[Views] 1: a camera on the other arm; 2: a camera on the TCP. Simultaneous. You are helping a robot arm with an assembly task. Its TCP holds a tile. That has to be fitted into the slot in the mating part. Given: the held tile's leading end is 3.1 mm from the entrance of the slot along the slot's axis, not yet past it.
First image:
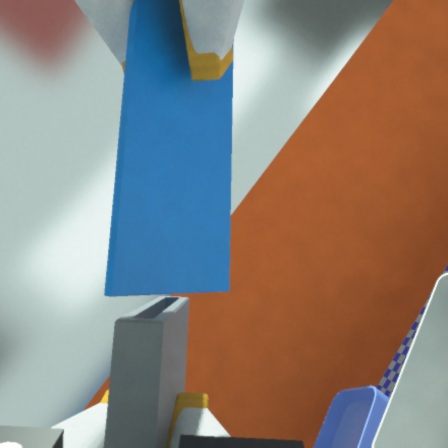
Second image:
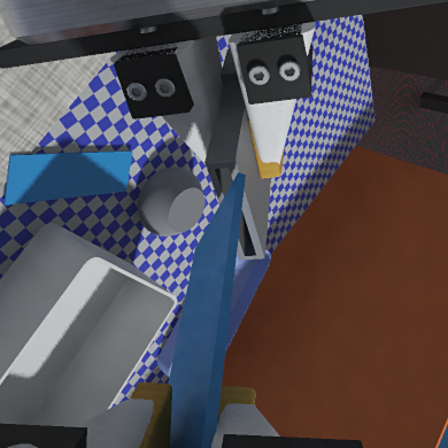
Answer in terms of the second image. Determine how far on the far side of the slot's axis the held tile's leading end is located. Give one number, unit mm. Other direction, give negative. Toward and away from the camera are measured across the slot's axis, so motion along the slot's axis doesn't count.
-3.2
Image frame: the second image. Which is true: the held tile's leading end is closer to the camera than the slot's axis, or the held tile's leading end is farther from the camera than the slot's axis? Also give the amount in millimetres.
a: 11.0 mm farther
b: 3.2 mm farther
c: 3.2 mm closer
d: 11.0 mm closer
c
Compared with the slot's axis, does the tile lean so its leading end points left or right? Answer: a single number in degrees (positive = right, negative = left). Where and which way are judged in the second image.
-1
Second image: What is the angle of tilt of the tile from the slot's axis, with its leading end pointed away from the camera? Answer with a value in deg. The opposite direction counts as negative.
-1
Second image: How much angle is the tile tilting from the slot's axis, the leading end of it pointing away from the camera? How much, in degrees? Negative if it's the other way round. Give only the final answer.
-1
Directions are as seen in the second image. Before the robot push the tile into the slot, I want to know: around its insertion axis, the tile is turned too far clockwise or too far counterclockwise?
Too far clockwise
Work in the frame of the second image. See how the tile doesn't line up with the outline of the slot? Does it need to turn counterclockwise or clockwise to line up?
counterclockwise
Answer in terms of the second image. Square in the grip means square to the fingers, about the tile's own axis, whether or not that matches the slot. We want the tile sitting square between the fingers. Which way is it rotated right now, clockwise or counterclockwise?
Right now it's rotated clockwise, by 22°.
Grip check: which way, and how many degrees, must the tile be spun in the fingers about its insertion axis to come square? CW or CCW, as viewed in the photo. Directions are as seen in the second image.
CCW 22°
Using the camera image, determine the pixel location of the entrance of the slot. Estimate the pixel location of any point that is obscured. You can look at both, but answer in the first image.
x=160, y=305
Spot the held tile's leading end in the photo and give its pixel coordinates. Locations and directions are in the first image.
x=176, y=293
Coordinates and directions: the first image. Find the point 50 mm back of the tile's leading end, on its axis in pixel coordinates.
x=187, y=74
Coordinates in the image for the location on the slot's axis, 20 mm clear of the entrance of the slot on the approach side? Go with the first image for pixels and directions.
x=166, y=214
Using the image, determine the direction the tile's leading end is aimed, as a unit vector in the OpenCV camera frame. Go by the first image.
[-0.03, 0.97, -0.24]
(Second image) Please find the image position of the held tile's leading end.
x=218, y=214
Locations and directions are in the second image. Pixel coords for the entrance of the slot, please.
x=237, y=216
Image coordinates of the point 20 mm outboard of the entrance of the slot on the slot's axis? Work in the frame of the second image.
x=228, y=277
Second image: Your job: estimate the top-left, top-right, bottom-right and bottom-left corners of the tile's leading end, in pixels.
x=238, y=171, x=245, y=174, x=201, y=249, x=195, y=248
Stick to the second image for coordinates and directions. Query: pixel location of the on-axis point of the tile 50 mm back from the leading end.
x=184, y=419
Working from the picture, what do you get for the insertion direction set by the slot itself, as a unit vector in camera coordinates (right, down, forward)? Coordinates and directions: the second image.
[0.05, -0.63, 0.78]
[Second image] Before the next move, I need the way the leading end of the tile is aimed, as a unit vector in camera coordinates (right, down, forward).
[0.03, -0.65, 0.76]
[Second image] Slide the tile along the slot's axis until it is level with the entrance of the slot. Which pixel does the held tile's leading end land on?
x=220, y=205
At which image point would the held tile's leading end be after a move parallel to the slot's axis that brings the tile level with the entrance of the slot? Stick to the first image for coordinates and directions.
x=176, y=309
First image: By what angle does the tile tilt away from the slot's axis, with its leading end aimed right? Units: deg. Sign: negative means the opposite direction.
0
